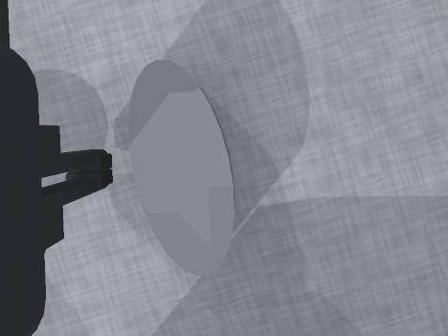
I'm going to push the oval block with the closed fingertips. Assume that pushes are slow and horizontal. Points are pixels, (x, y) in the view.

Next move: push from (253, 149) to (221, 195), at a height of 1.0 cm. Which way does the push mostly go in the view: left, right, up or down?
down

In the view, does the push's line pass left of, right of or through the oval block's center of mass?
Right of it

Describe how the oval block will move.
It slides, and turns clockwise by about 20° (seen from above).
